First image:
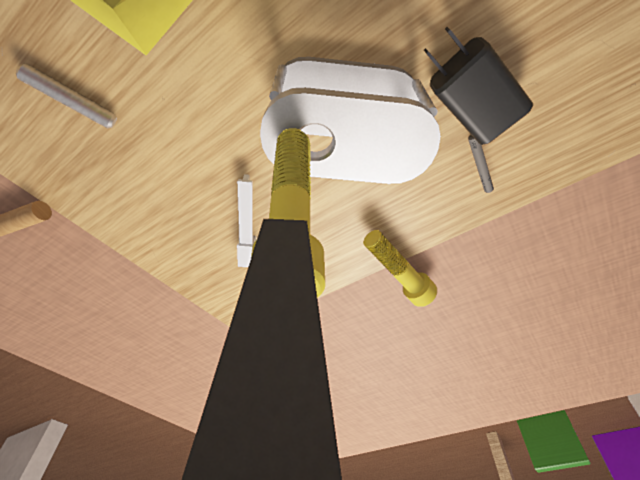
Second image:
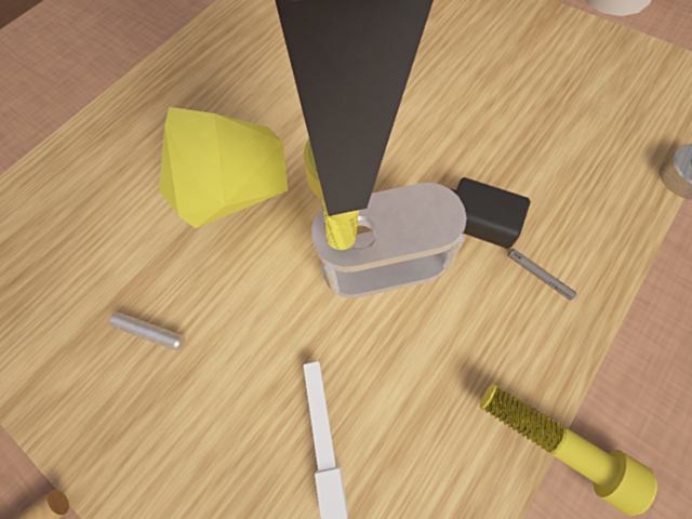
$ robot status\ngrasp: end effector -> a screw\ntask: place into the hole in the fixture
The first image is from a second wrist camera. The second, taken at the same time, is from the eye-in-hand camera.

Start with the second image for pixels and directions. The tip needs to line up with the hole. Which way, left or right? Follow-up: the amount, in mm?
10 mm right
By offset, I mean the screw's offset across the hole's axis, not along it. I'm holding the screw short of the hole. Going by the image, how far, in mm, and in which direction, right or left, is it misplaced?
10 mm, left
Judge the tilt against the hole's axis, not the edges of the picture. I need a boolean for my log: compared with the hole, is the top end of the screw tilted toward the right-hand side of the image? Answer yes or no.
yes
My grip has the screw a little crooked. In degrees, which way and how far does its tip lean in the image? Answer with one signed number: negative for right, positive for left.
3°
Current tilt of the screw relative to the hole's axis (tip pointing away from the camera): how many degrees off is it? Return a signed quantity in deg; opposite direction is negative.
7
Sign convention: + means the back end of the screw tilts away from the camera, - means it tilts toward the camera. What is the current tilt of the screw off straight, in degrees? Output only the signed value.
-7
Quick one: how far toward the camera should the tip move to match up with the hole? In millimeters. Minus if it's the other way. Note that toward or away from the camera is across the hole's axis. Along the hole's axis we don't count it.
-1
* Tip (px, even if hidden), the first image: (293, 142)
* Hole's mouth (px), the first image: (314, 143)
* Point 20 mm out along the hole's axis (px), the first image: (313, 165)
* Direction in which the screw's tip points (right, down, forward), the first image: [-0.02, -0.76, 0.65]
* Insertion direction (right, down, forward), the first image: [0.01, -0.67, 0.74]
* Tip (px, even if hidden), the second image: (341, 236)
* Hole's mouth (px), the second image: (359, 232)
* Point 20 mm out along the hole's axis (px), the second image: (358, 213)
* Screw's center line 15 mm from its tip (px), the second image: (341, 225)
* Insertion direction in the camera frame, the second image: [0.06, 0.39, 0.92]
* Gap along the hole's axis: 1 mm
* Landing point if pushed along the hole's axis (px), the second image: (341, 237)
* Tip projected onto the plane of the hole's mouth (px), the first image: (293, 141)
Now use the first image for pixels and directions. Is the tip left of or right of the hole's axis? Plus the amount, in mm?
10 mm left
